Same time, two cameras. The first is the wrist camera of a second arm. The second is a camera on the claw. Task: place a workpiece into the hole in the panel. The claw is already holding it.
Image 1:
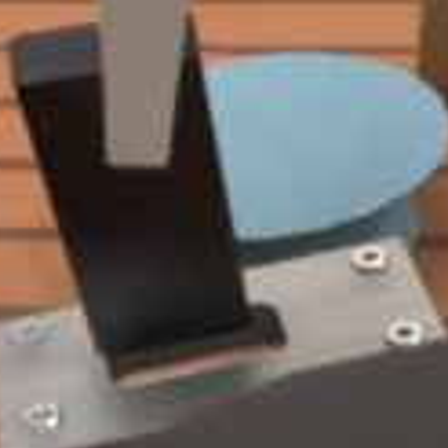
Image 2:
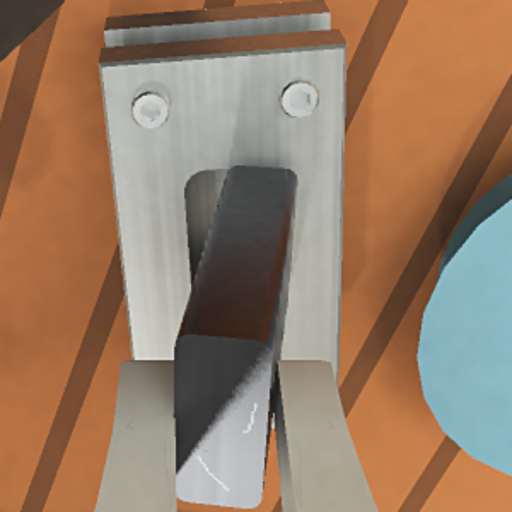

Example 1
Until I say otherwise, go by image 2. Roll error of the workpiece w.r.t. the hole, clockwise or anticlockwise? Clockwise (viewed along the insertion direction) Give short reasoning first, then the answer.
Across its tip, its midline runs from (223, 237) to (292, 242)
Matched to the hole, that would run from (223, 239) to (293, 239)
So it's rolled about 5° clockwise
=> Clockwise
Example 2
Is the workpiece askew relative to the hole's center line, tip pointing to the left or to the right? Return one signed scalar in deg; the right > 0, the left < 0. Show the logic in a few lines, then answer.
Tip at (258, 239)
30 mm back along its center line: (231, 371)
If it were straight, that would be at (282, 377)
The difference has a component of 50.0 px to the left
At about 10.21 px/mm, that's 50.0 / 10.21 = 4.9 mm
Its back end leans asin(4.9 / 30) = 9° that way, so its tip points to the right
=> +9
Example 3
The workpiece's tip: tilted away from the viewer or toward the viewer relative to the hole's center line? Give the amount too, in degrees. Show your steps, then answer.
Tip at (258, 239)
30 mm back along its center line: (231, 371)
If it were straight, that would be at (282, 377)
The difference has a component of 10.8 px toward the viewer
At about 8.36 px/mm, that's 10.8 / 8.36 = 1.3 mm
Its back end leans asin(1.3 / 30) = 2° that way, so its tip points away from the viewer
=> 2° away
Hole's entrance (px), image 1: (195, 343)
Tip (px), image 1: (171, 318)
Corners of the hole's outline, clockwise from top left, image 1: (101, 337), (273, 299), (292, 350), (112, 390)
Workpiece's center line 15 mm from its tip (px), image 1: (148, 224)
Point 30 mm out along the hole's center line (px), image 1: (148, 119)
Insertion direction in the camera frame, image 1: [0.06, 0.75, 0.66]
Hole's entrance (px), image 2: (232, 248)
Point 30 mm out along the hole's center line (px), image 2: (249, 384)
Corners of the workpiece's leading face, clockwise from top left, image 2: (226, 164), (298, 169), (287, 309), (221, 303)
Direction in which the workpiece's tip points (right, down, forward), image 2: [0.17, -0.53, 0.83]
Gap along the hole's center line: 2.1 mm
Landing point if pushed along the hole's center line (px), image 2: (256, 231)
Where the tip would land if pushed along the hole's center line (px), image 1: (174, 332)
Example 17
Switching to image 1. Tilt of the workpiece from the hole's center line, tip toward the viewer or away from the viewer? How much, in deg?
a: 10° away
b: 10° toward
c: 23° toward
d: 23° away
a
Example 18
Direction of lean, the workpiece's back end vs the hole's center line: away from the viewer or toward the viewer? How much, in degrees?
10° toward
